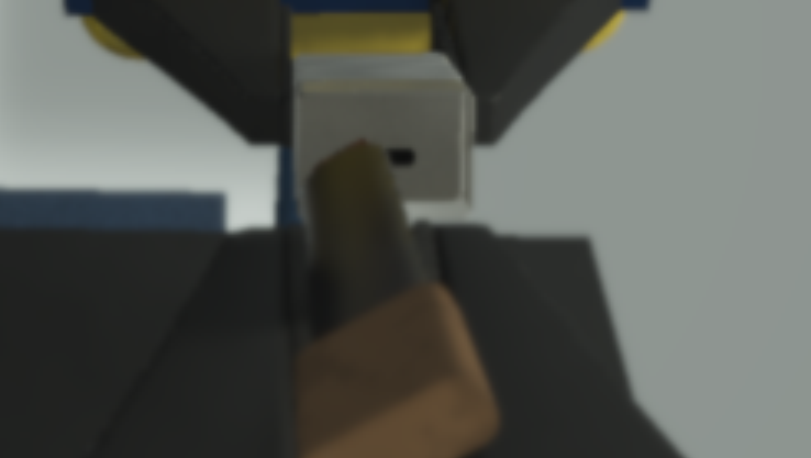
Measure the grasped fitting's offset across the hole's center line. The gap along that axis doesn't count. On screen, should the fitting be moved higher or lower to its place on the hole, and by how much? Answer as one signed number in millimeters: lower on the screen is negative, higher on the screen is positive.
-5 mm
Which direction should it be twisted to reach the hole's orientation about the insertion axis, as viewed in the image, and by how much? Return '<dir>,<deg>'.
clockwise,31
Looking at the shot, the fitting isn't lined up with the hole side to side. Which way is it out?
Left
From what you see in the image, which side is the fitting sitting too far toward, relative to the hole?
The left
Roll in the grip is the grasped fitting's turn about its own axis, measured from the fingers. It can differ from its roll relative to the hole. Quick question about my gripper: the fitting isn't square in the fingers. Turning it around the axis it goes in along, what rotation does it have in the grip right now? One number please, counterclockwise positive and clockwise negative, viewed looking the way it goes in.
31°
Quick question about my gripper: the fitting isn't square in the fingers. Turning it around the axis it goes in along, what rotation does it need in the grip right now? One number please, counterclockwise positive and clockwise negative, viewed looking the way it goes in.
-31°
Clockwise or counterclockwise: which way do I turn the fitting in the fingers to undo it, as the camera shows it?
clockwise
